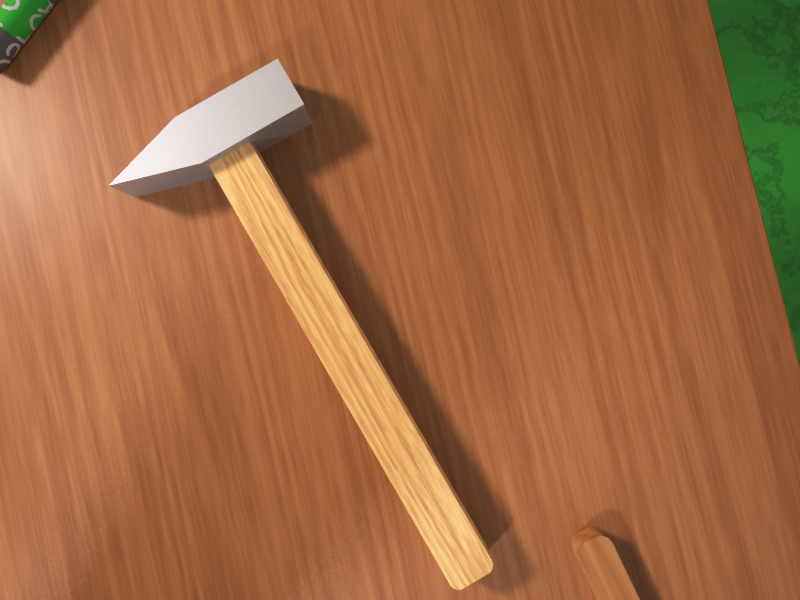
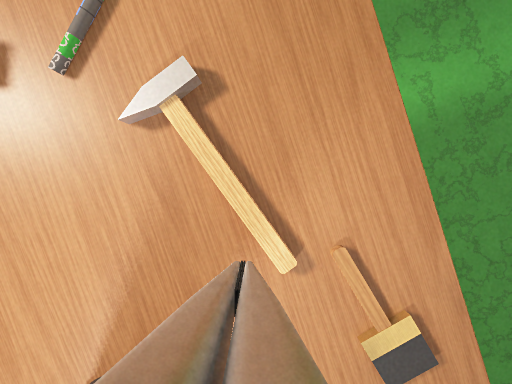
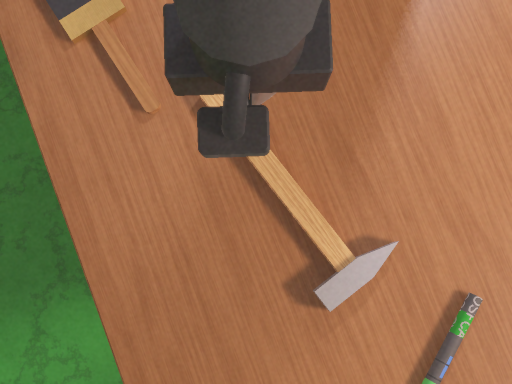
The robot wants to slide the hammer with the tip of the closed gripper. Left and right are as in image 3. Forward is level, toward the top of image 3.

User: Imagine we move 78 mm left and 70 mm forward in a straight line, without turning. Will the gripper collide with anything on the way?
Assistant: No
